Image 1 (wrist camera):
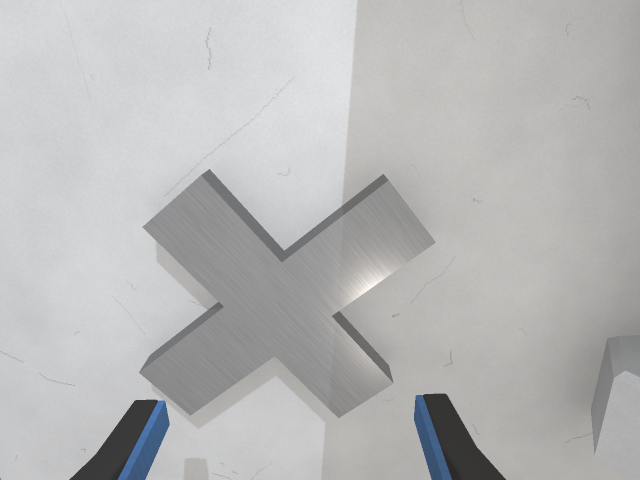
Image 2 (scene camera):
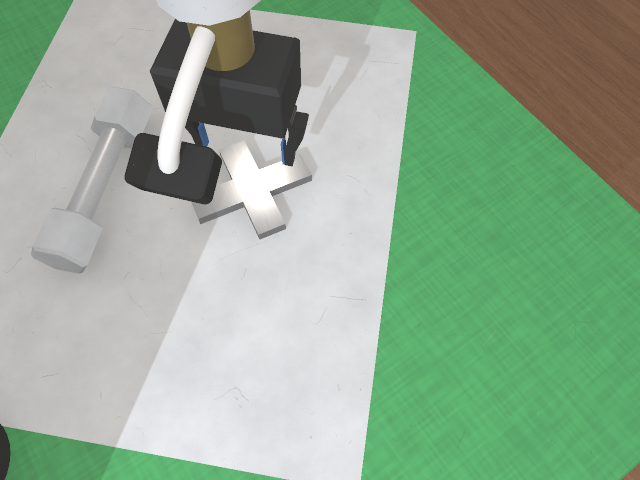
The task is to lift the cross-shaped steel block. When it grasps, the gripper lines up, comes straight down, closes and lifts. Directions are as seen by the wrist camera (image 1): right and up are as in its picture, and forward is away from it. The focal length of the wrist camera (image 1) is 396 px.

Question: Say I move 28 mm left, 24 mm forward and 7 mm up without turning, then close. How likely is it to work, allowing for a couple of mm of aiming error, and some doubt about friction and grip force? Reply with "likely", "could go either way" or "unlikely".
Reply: unlikely
